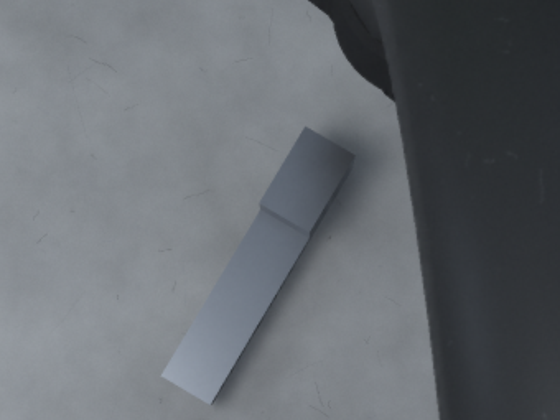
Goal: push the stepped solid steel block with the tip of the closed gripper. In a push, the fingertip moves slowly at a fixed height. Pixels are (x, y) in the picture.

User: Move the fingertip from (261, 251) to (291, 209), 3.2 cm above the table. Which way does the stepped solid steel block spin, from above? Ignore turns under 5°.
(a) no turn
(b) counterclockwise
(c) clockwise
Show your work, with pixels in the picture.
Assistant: In the picture, it goes mostly up.
The center of mass is at (272, 244). Projected to the push's height, it's at (271, 240).
The push's line passes through the center of mass.
Pushing up, through the center of mass, slides it with almost no turn.
Answer: a
